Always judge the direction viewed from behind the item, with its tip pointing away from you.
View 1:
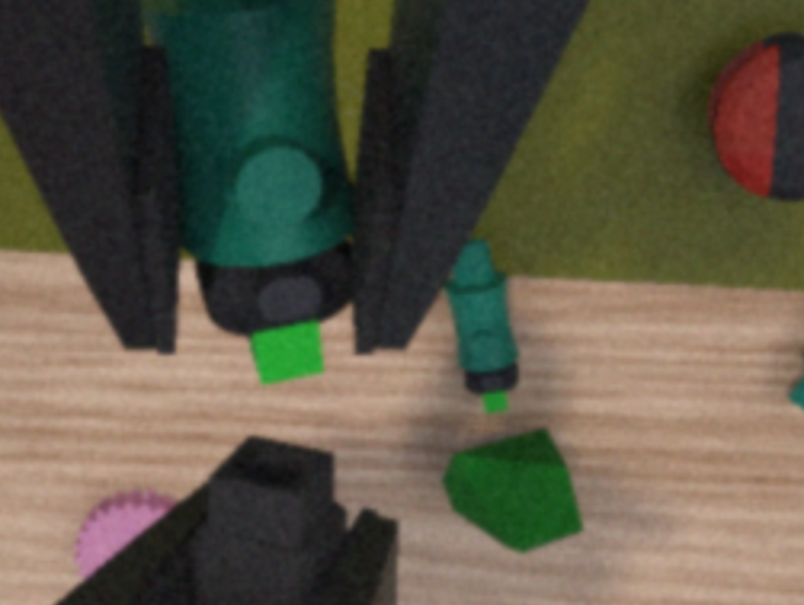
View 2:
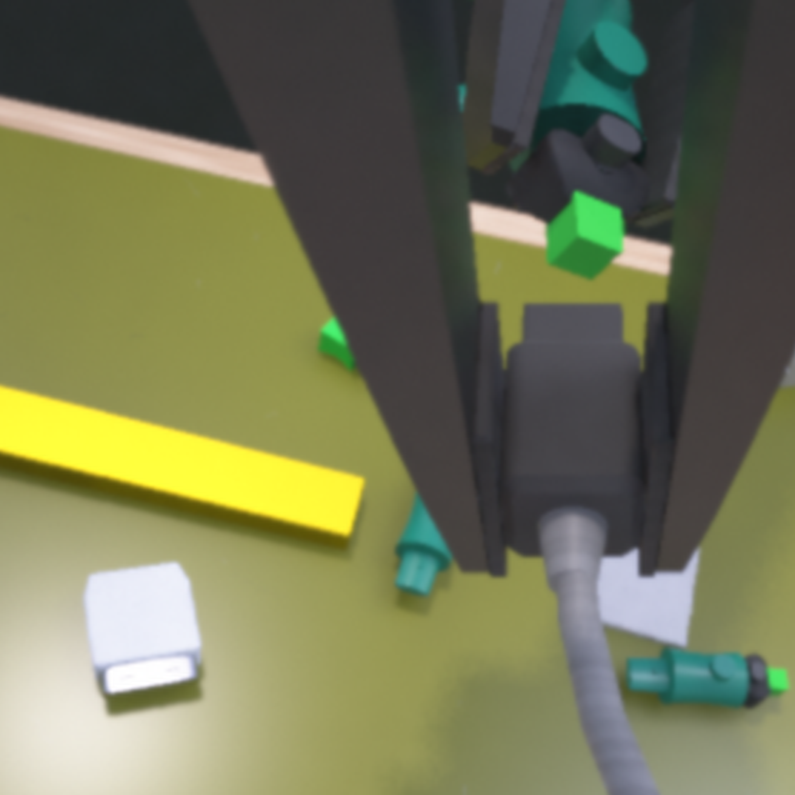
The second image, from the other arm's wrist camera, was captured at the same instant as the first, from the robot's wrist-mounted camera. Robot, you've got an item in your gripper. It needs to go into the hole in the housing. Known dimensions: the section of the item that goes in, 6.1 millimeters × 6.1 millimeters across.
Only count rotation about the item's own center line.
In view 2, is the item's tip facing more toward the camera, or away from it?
Toward
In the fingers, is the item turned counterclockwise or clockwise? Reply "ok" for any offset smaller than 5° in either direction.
Counterclockwise
